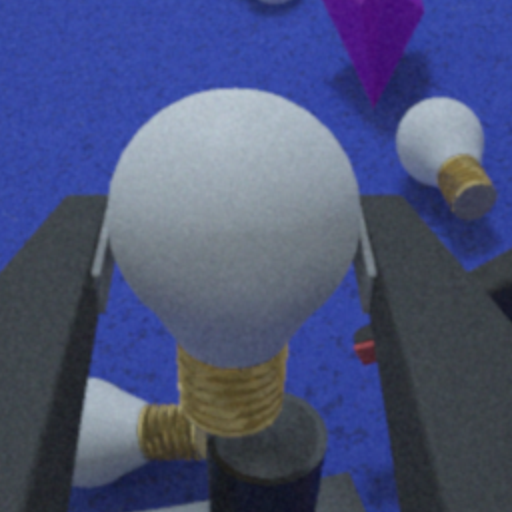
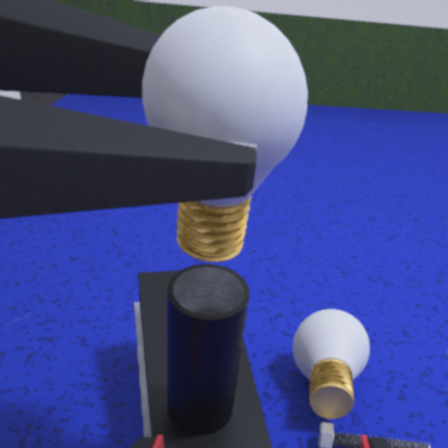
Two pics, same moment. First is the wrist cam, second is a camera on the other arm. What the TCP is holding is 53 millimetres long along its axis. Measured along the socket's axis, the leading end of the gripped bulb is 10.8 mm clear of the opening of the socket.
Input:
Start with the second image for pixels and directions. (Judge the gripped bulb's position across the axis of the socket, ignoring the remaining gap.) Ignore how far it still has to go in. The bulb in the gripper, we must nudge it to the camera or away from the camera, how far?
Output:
To the camera, 6.1 mm.
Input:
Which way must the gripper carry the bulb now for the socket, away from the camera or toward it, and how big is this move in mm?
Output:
Toward the camera, 6.1 mm.
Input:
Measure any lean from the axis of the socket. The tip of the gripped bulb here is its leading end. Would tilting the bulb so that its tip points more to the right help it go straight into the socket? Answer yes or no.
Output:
yes
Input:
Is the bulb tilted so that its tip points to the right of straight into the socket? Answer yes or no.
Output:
no
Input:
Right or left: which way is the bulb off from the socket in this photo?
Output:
It's off to the left.
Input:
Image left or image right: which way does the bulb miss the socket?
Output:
Image left
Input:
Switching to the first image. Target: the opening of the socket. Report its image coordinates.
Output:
(266, 435)
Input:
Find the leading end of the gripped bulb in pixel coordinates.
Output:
(231, 401)
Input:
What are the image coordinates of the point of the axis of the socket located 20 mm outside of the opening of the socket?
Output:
(270, 359)
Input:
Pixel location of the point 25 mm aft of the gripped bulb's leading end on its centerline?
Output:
(233, 285)
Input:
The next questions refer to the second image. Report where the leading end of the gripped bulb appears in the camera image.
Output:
(209, 242)
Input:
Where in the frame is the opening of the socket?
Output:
(209, 290)
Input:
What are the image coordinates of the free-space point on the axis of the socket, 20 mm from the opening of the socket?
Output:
(213, 226)
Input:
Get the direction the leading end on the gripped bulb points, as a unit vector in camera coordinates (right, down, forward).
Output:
[-0.18, 0.71, 0.68]
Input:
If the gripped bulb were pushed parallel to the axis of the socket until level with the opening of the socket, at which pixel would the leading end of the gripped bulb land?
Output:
(207, 274)
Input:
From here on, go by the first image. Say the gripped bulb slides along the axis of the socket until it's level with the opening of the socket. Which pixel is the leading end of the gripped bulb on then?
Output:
(231, 439)
